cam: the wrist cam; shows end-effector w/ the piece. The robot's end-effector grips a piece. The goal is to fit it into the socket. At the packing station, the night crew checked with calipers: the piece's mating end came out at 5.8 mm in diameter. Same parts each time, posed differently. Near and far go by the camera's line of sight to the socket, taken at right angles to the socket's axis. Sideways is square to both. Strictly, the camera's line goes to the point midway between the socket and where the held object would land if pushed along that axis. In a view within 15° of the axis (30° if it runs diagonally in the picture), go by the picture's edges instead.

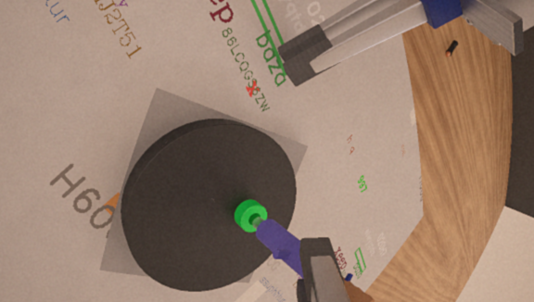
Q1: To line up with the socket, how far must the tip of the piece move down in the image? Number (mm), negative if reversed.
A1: -0.2
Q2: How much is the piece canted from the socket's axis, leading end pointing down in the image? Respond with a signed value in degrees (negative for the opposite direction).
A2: 1

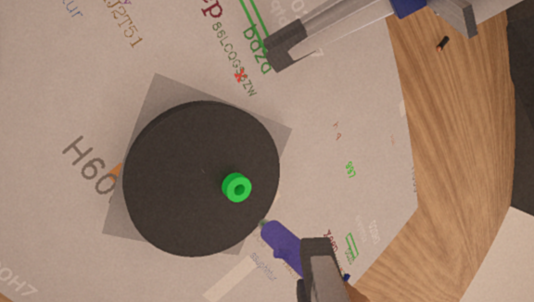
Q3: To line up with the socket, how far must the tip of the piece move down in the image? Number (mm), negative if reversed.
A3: -4.5
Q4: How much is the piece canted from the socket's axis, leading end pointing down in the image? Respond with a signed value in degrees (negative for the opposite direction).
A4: 0
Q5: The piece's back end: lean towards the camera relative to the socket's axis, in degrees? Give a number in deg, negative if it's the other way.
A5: 4

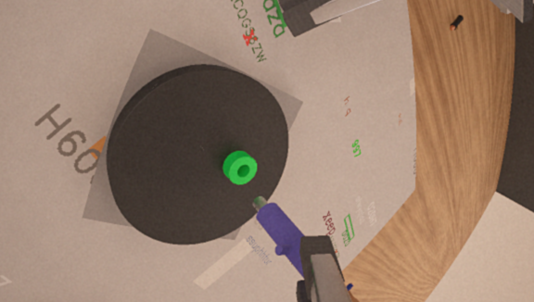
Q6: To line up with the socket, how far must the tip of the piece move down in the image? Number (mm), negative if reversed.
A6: -5.2
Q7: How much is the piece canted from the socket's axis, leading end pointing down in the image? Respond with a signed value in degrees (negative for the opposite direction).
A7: -5
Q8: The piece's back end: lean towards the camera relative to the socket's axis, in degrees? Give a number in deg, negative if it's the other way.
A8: -8

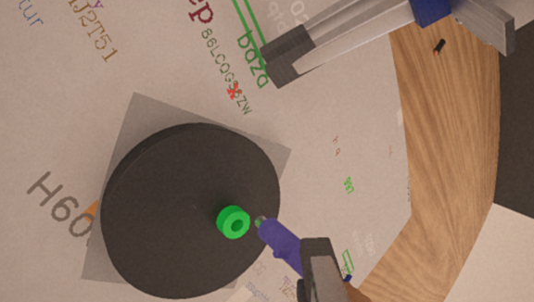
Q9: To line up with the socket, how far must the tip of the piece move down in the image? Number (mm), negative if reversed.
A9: 8.5
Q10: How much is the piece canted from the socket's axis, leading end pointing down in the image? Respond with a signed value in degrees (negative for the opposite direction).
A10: -3
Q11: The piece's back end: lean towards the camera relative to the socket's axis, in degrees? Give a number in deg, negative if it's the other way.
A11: 3
